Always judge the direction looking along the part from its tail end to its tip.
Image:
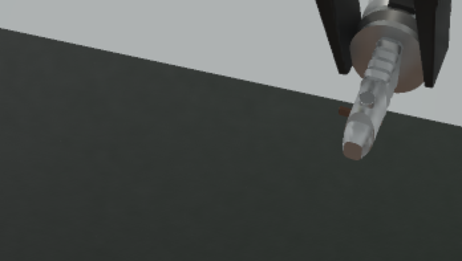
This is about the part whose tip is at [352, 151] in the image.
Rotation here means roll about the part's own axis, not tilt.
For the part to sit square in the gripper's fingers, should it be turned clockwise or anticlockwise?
Clockwise
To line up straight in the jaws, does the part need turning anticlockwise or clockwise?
Clockwise
